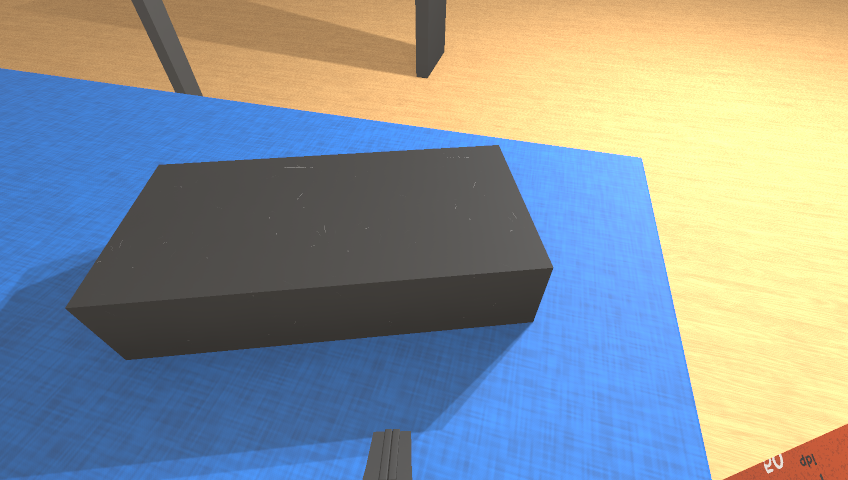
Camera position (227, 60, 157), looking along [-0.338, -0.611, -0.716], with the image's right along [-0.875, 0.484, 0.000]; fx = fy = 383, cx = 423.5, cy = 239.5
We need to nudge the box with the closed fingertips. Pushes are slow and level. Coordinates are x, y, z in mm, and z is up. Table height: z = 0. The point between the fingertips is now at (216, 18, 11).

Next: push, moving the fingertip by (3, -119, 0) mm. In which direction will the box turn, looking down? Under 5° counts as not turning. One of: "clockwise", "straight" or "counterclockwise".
clockwise
